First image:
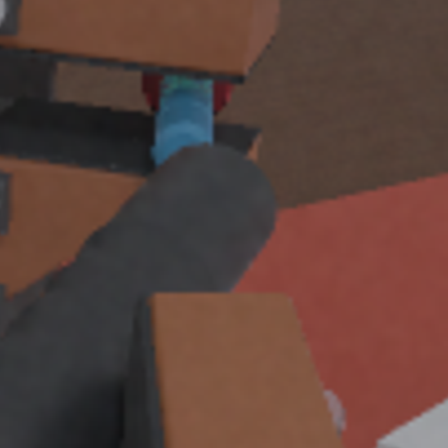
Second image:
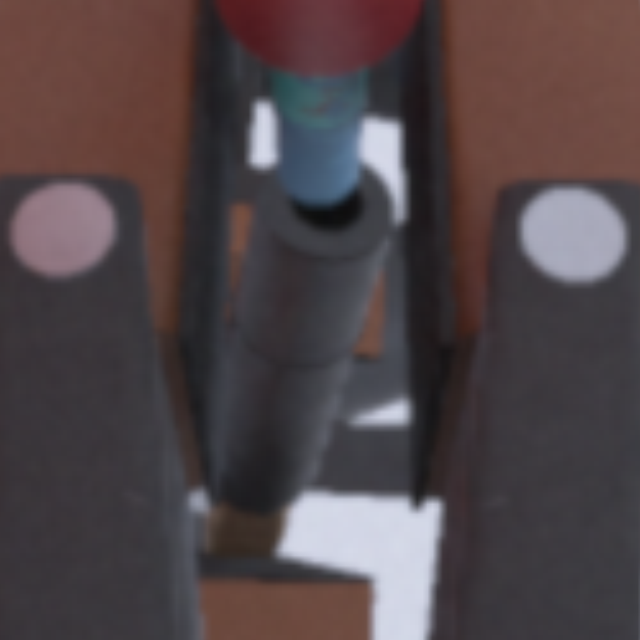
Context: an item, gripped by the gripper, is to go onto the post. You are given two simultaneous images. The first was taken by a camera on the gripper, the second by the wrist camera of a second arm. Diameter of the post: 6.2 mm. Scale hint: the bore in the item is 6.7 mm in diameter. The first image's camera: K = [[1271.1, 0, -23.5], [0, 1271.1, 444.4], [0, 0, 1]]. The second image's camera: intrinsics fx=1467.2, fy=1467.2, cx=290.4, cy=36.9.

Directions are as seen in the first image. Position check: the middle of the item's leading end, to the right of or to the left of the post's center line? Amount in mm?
3.1 mm right
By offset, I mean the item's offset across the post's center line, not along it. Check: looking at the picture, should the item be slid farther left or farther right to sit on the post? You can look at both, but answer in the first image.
Farther left
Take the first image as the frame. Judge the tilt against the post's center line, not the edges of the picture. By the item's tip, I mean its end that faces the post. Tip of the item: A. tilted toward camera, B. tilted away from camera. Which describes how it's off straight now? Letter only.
A
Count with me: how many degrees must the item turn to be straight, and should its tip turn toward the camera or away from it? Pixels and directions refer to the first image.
7 degrees, away from the camera.
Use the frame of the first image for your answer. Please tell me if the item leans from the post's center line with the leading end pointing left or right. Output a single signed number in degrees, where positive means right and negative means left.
+20
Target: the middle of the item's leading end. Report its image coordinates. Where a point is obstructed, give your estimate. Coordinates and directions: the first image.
(213, 204)
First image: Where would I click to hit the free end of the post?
(183, 153)
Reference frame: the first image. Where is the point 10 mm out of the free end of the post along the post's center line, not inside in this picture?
(180, 184)
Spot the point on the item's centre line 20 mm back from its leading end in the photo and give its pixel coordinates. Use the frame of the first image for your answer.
(129, 307)
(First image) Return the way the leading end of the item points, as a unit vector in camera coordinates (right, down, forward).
[0.47, -0.56, 0.68]
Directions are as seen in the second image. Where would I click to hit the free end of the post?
(317, 167)
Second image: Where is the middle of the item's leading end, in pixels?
(326, 200)
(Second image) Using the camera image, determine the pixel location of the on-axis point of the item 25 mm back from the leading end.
(286, 355)
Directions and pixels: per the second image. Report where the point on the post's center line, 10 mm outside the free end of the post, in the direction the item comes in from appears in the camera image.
(317, 209)
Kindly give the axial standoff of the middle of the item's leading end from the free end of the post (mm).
17.1
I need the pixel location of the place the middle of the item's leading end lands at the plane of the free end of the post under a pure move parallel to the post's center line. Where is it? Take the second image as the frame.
(328, 128)
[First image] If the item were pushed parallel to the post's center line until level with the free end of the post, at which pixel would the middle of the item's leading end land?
(213, 148)
